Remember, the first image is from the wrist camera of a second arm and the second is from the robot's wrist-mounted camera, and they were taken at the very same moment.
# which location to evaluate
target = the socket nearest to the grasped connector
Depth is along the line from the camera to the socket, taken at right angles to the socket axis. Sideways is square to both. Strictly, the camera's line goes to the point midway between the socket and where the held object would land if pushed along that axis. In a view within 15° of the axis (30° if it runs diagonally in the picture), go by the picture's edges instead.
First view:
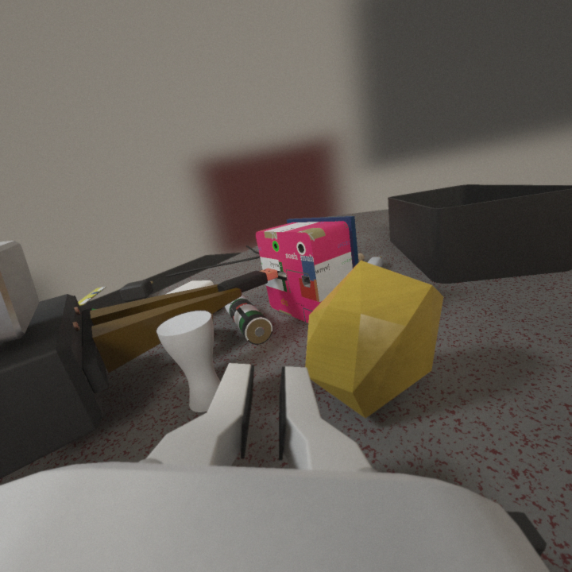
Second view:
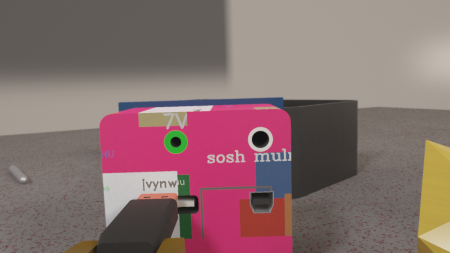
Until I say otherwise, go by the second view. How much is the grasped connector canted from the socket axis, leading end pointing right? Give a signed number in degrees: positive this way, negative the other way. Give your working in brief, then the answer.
Leading end at (158, 201)
30 mm back along its center line: (140, 232)
If it were straight, that would be at (141, 232)
The difference has a component of 0.8 px left
At about 3.37 px/mm, that's 0.8 / 3.37 = 0.2 mm
Its rear end leans asin(0.2 / 30) = 0° that way
=> 0
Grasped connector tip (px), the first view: (273, 272)
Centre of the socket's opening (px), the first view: (281, 275)
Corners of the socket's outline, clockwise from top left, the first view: (275, 270), (285, 272), (287, 281), (276, 278)
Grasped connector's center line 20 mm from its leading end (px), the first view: (252, 280)
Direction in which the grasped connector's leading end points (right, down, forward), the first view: [0.80, -0.32, 0.51]
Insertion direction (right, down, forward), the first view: [0.79, -0.32, 0.52]
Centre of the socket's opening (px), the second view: (178, 204)
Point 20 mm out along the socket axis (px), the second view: (171, 223)
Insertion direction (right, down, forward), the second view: [0.00, -0.12, 0.99]
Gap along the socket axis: 2.8 mm
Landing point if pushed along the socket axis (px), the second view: (160, 199)
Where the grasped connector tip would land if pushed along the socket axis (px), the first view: (275, 271)
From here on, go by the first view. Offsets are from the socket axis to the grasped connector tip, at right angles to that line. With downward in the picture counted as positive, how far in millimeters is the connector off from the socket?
-4.5 mm
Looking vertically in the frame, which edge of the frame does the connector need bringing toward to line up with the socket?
The bottom edge
